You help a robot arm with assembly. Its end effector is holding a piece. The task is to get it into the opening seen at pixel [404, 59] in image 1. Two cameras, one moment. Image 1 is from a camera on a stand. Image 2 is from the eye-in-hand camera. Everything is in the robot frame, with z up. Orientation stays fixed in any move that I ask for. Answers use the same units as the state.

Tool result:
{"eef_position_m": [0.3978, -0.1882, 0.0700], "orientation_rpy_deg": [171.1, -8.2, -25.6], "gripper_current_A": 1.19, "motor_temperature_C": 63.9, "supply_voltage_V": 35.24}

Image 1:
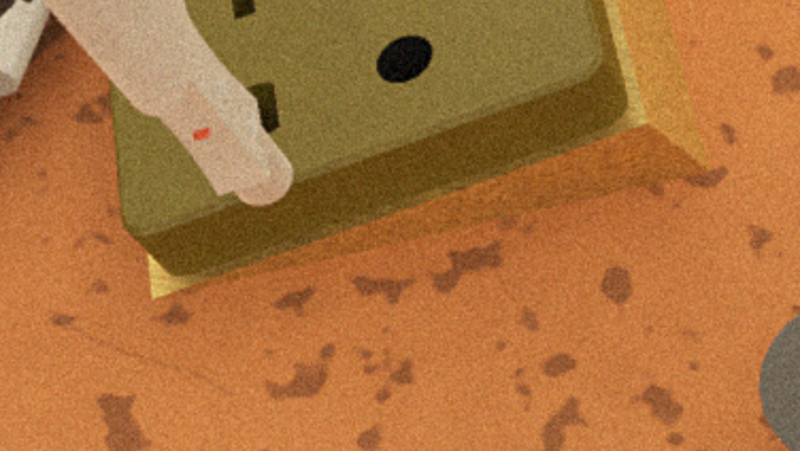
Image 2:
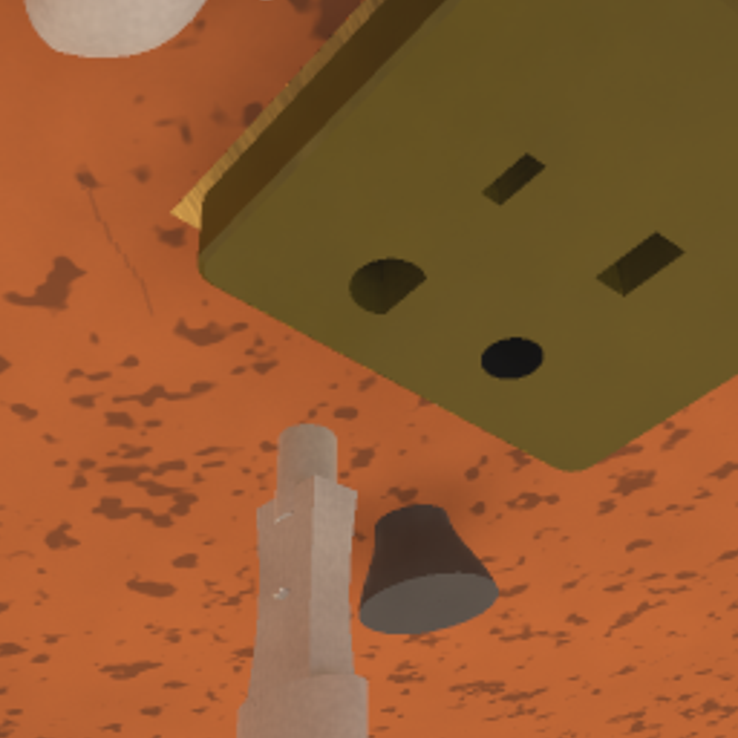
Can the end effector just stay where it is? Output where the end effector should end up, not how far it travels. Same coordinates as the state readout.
[0.3978, -0.1882, 0.0700]
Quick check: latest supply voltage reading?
35.24 V
